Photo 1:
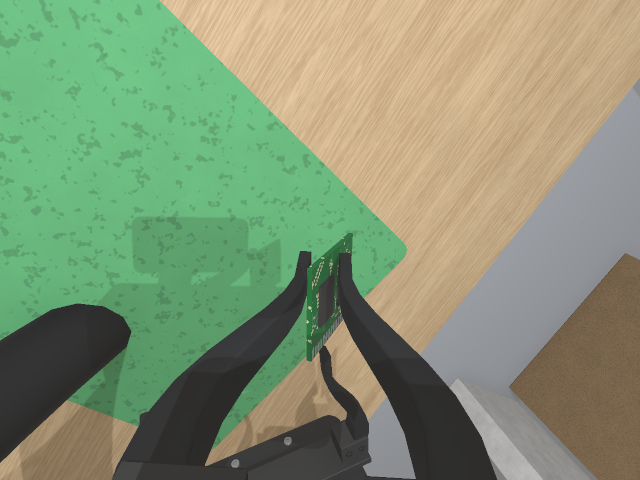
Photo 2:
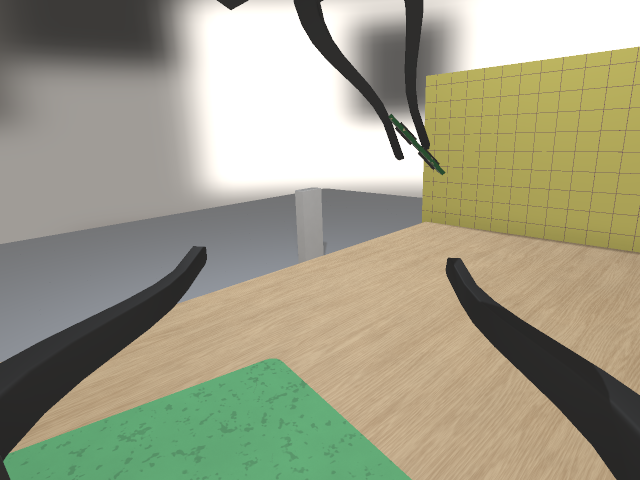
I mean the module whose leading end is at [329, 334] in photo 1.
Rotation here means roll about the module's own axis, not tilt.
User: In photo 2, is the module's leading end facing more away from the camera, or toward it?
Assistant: toward
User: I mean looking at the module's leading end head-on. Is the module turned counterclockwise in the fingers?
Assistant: yes
